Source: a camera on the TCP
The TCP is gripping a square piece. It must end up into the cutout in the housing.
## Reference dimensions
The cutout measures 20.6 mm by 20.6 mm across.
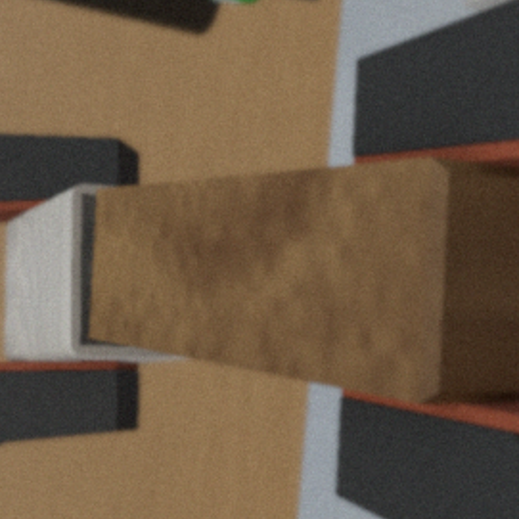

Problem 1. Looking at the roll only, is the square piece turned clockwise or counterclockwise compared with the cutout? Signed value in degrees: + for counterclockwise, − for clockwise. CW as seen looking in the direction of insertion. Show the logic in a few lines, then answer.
Across its tip, its midline runs from (153, 330) to (160, 202)
Matched to the cutout, that would run from (153, 330) to (160, 202)
So it's rolled about 0°
Final answer: 0
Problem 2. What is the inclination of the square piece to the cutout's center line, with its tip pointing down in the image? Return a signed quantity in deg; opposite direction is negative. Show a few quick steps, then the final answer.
Tip at (157, 266)
50 mm back along its center line: (382, 278)
If it were straight, that would be at (361, 211)
The difference has a component of 70.3 px down in the image
At about 10.56 px/mm, that's 70.3 / 10.56 = 6.7 mm
Its tail end leans asin(6.7 / 50) = 8° that way, so its tip points up in the image
Final answer: -8
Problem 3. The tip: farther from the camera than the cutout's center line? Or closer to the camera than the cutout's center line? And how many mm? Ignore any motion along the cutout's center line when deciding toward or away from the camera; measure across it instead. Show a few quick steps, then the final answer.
Tip at (157, 266), cutout at (151, 272)
Gap along the axis ≈ 6.4 mm
Pushed straight in, it lands at (139, 271)
Its miss has a component of 11.8 px closer to the camera
Scale that way ≈ 6.7 px/mm
Offset = 11.8 / 6.7 = 1.8 mm
Final answer: closer, 1.8 mm
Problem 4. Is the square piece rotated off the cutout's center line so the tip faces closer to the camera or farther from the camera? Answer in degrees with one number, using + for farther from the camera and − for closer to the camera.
-1
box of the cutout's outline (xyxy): [79, 193, 219, 347]
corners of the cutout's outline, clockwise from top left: (81, 193), (218, 203), (219, 347), (79, 345)
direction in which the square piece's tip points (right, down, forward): [-0.49, -0.01, 0.87]
